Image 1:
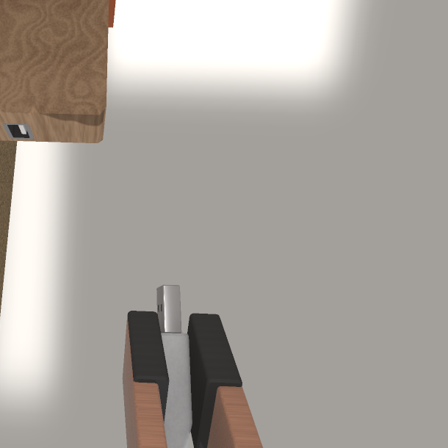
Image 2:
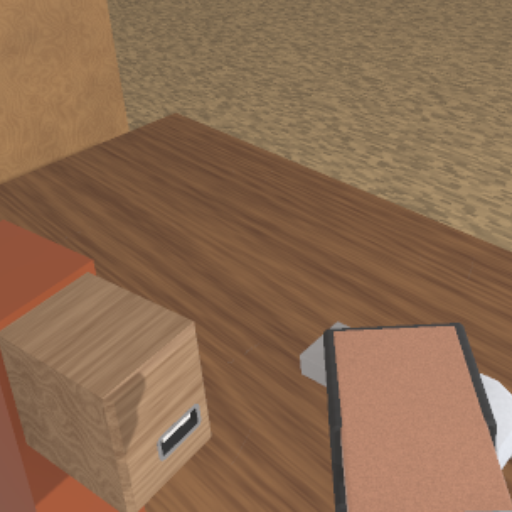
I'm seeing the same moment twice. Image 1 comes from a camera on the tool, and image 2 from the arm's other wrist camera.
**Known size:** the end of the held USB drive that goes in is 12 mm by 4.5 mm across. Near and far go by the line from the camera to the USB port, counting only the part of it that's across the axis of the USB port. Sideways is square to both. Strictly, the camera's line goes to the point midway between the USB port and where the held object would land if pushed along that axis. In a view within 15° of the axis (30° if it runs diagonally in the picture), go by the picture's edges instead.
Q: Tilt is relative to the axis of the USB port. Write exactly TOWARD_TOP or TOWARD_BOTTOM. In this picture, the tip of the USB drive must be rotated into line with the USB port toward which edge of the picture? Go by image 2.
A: TOWARD_BOTTOM

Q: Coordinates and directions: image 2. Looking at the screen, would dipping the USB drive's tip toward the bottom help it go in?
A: Yes

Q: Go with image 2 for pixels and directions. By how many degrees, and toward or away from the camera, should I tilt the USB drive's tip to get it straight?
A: 3.1 degrees, toward the camera.

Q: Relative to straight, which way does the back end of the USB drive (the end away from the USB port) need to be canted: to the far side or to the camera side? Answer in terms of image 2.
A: Far side

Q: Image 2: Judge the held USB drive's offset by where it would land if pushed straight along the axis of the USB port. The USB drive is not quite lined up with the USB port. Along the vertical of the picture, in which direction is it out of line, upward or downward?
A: Upward

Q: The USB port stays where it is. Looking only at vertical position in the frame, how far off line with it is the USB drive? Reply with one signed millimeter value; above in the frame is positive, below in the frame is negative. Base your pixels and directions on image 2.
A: +28 mm

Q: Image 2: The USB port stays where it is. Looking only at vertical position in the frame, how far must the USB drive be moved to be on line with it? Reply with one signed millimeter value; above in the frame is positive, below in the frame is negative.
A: -28 mm

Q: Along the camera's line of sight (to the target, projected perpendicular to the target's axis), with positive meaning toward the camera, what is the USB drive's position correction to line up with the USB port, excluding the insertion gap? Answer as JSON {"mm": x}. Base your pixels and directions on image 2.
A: {"mm": -32}

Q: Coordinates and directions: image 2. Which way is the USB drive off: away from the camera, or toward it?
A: toward
